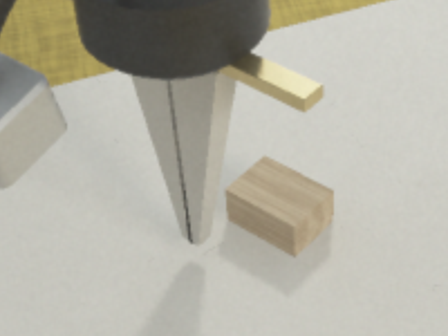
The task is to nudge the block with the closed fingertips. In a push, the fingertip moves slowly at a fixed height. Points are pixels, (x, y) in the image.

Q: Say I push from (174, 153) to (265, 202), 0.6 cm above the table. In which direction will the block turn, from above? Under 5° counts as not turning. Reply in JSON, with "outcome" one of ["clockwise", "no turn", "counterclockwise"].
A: {"outcome": "no turn"}
